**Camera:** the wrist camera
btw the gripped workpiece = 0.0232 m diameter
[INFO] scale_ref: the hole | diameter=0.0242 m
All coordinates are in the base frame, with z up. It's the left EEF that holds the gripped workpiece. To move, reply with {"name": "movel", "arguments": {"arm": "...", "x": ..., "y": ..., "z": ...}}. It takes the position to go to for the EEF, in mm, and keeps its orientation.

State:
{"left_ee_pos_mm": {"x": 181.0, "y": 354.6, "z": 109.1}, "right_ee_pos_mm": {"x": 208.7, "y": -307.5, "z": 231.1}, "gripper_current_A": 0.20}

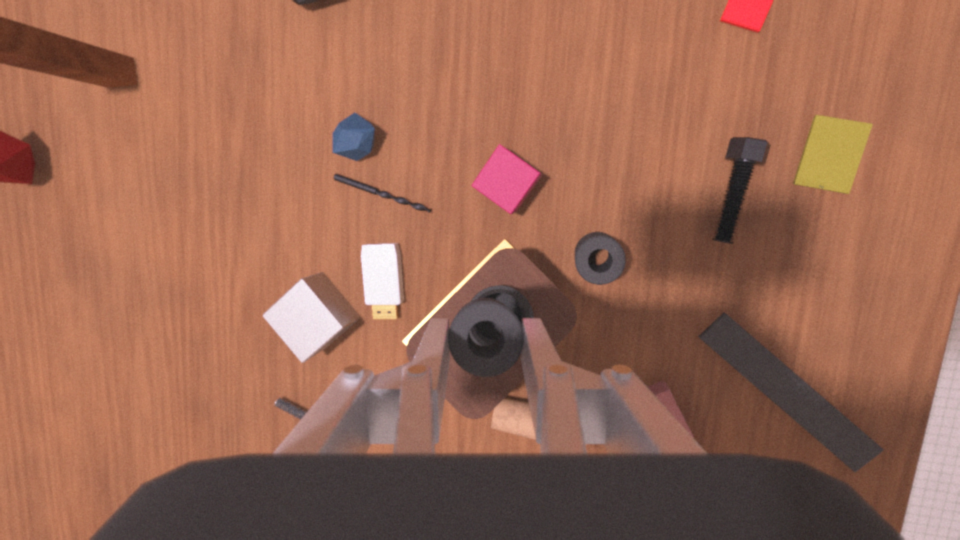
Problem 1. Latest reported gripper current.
0.20 A

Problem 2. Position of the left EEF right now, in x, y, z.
{"x": 181.0, "y": 354.6, "z": 109.1}
